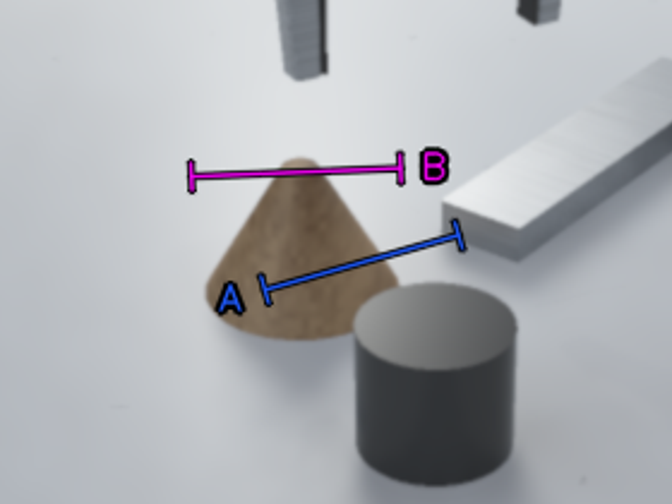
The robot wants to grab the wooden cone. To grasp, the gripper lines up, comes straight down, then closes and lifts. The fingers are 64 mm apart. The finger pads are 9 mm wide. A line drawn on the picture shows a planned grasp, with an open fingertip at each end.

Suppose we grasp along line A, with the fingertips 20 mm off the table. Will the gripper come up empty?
Yes.
